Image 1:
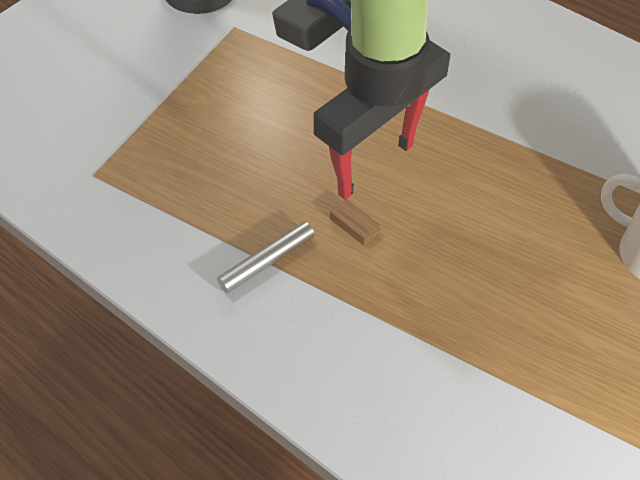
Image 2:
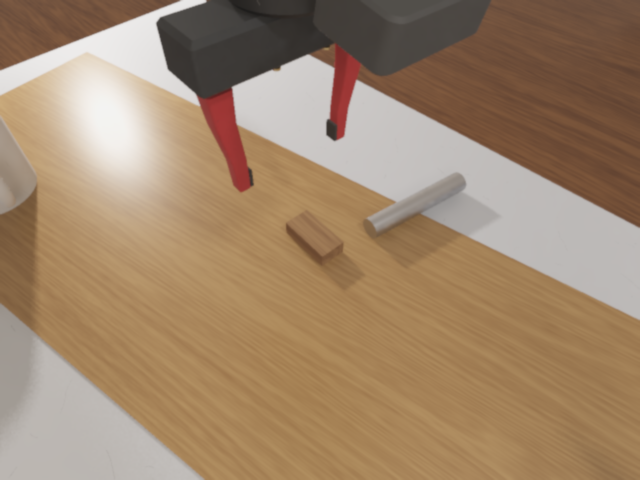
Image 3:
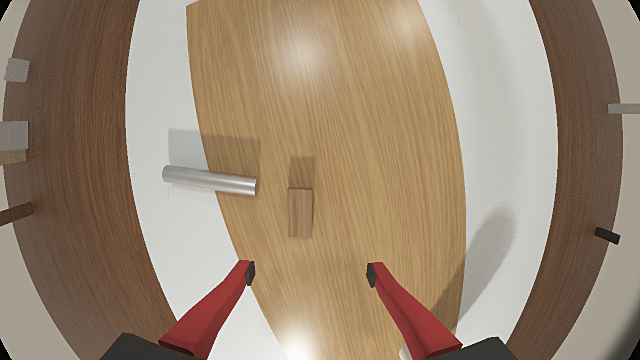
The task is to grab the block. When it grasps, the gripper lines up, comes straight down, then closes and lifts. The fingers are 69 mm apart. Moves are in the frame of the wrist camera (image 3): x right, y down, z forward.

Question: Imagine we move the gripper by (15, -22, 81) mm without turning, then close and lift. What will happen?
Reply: A finger hits the block on the way in.
